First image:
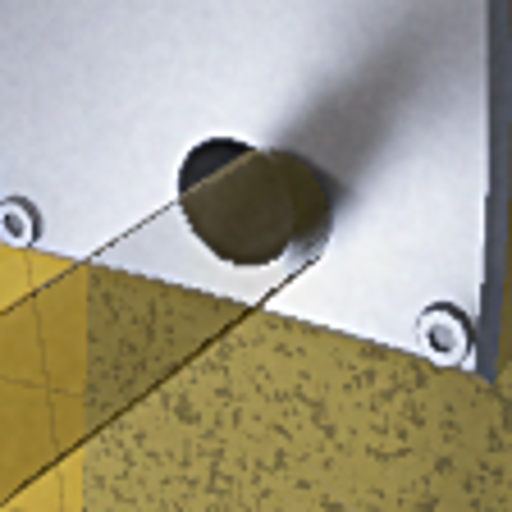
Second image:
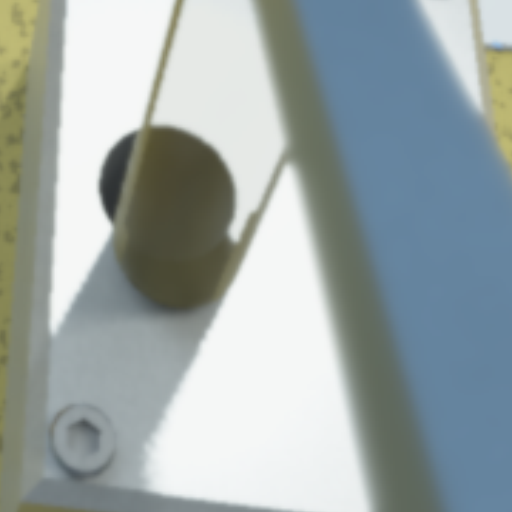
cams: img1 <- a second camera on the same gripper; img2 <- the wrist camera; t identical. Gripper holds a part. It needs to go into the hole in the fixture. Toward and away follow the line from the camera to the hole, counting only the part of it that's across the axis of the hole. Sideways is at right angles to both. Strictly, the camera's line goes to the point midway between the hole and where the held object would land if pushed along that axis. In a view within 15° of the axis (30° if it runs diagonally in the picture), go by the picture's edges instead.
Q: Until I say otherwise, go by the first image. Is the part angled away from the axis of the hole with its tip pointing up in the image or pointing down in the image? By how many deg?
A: down, 2°
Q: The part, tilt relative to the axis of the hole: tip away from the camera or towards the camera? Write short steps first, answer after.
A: If it were straight, the part would be seen about 33° from end-on
It's seen about 36° from end-on
Its rear end leans 36 - 33 = 3° away from the camera, so its tip points towards the camera
Final answer: towards
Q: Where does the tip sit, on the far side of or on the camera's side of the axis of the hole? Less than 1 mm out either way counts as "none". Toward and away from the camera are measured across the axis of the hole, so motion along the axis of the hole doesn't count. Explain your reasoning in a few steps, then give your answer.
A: The first image: tip at [281, 207], hole at [234, 202]
The second image: tip at [176, 246], hole at [167, 190]
Let g be the gap along the axis, d the offset away from the first image's camera, and s the offset downward in the first image
s ≈ 3.5 mm
In the first image it looks -4.0 mm out along the axis: 0.57 g + 0.82 d - 0.02 s = -4.0
In the second image it looks 3.0 mm across the axis (right is positive): -0.89 d - 0.45 s = 3.0
Solving: g = 0.5 mm, d = -5.1 mm
Final answer: camera's side
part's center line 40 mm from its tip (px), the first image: [71, 357]
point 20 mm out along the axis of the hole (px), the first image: [149, 269]
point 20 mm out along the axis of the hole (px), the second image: [197, 116]
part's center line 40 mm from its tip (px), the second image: [241, 59]
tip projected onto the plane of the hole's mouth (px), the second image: [175, 248]
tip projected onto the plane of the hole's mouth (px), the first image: [283, 205]
